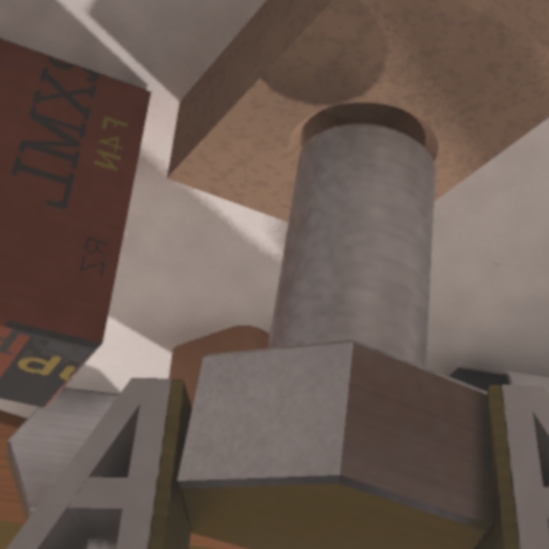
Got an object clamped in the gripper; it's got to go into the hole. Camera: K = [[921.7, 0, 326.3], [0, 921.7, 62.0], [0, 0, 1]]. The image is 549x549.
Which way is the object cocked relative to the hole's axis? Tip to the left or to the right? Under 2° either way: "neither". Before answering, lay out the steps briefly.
Tip at (367, 159)
30 mm back along its center line: (341, 404)
If it were straight, that would be at (370, 403)
The difference has a component of 28.5 px to the left
At about 9.97 px/mm, that's 28.5 / 9.97 = 2.9 mm
Its tail end leans asin(2.9 / 30) = 6° that way, so its tip points to the right
So: Right
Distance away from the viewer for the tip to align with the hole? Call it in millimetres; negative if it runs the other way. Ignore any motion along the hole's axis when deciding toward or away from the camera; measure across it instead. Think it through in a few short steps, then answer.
Tip at (367, 159), hole at (362, 150)
Gap along the axis ≈ 6.8 mm
Pushed straight in, it lands at (367, 115)
Its miss has a component of 34.4 px toward the viewer
Scale that way ≈ 4.71 px/mm
Offset = 34.4 / 4.71 = 7.3 mm
So: 7.3
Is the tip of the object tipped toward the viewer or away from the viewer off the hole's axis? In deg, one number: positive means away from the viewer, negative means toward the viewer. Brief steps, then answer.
If it were straight, the object would be seen about 54° from end-on
It's seen about 55° from end-on
Its tail end leans 55 - 54 = 1° away from the viewer, so its tip points toward the viewer
So: -1
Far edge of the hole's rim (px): (363, 186)
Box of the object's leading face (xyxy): [309, 123, 426, 191]
